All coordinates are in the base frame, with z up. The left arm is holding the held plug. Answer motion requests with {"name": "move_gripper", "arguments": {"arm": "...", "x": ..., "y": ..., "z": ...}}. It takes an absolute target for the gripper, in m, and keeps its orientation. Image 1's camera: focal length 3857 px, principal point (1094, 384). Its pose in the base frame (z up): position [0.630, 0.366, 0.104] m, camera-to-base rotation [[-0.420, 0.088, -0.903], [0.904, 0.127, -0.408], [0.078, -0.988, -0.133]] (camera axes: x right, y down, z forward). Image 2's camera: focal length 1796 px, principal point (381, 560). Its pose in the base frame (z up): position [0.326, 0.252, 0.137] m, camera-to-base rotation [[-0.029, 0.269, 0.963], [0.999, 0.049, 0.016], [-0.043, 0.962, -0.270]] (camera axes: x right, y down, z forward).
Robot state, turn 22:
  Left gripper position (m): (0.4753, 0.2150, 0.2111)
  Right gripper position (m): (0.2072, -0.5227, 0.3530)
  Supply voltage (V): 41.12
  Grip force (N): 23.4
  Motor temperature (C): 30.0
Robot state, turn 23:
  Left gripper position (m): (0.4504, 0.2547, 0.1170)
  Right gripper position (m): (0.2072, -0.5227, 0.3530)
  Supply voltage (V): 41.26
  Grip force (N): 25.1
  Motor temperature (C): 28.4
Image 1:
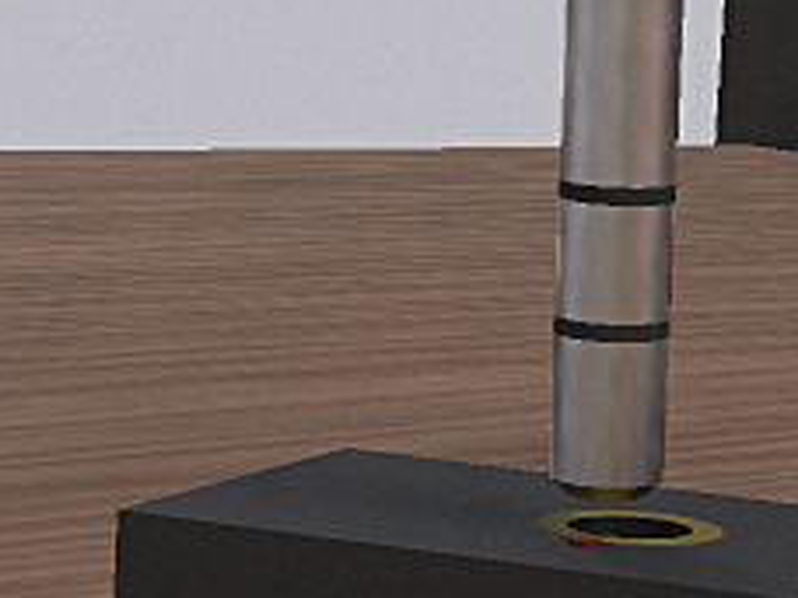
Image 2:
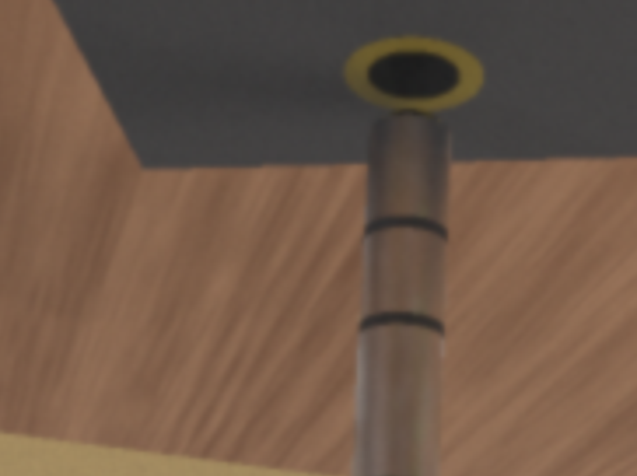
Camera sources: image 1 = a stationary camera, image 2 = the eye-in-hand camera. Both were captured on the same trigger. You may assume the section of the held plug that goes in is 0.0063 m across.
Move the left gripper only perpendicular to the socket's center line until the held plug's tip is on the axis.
{"name": "move_gripper", "arguments": {"arm": "left", "x": 0.4475, "y": 0.2547, "z": 0.1170}}

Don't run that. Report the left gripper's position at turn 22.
(0.4753, 0.2150, 0.2111)

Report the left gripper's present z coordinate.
0.1170

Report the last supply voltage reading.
41.26 V
